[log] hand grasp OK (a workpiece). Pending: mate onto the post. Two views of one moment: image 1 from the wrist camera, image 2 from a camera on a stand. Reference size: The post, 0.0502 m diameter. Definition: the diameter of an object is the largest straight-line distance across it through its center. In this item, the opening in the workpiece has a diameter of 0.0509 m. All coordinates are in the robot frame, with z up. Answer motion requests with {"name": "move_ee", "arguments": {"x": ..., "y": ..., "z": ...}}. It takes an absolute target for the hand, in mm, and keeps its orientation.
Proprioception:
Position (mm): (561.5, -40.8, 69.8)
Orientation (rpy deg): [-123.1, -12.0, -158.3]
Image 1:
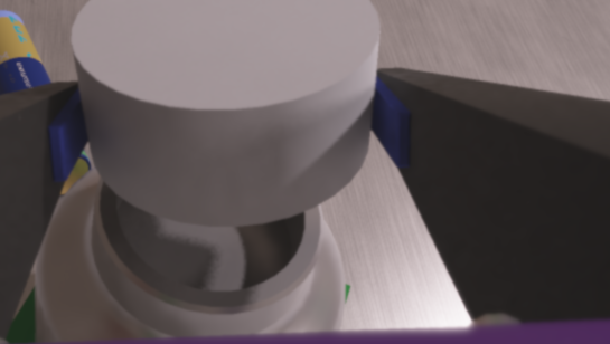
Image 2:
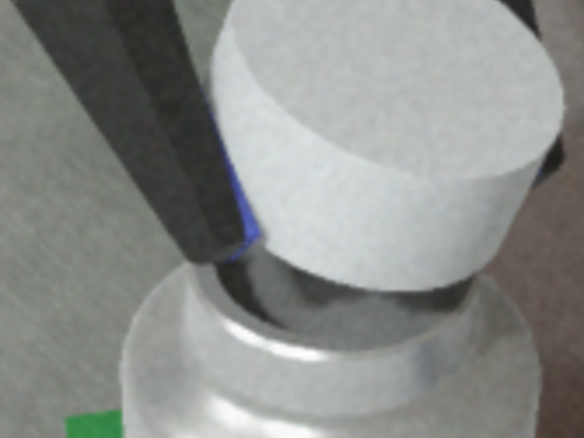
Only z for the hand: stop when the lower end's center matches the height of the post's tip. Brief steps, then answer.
Now at (561.5, -40.8, 69.8)
Move by (0.0, 0.0, -21.2)
x: 561.5 + 0.0 = 561.5
y: -40.8 + 0.0 = -40.8
z: 69.8 - 21.2 = 48.6
=> {"name": "move_ee", "arguments": {"x": 561.5, "y": -40.8, "z": 48.6}}
